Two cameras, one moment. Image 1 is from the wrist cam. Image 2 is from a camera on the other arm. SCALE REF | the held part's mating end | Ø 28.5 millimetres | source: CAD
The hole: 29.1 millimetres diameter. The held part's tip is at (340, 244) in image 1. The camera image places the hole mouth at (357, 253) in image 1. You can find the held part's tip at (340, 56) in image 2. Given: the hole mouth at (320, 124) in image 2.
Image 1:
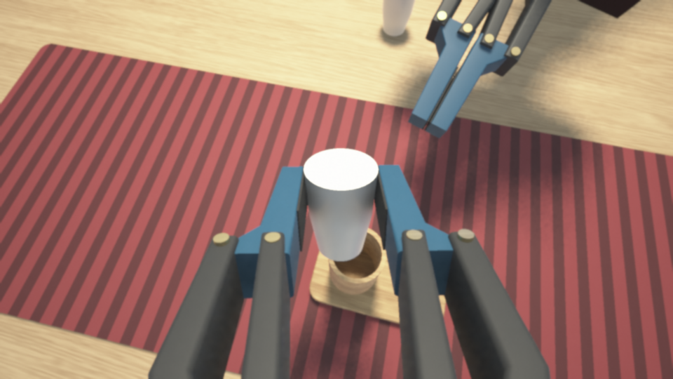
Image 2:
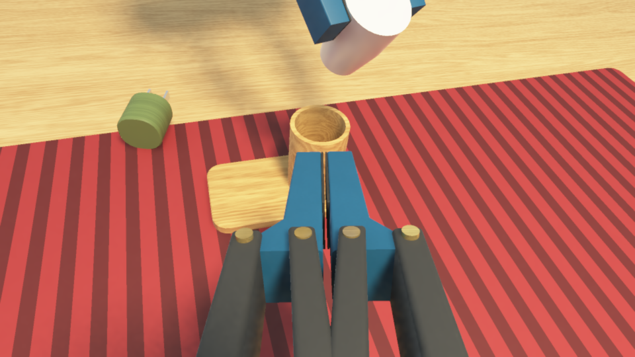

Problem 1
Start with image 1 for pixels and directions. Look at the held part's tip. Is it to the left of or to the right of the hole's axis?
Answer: Left
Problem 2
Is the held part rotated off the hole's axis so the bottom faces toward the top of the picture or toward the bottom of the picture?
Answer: Down
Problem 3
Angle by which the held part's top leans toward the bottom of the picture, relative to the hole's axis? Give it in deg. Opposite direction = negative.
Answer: -29.5
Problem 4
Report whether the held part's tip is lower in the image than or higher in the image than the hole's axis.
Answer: Lower
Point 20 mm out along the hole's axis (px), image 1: (359, 244)
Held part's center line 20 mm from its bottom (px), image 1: (340, 212)
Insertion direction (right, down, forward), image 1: [0.00, 0.40, 0.92]
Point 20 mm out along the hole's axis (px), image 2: (323, 95)
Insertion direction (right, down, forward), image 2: [-0.08, 0.65, 0.76]
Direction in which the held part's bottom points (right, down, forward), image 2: [-0.32, 0.23, 0.92]
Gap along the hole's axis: 3.86 cm
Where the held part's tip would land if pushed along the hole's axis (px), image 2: (331, 114)
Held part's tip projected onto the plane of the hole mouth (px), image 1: (339, 261)
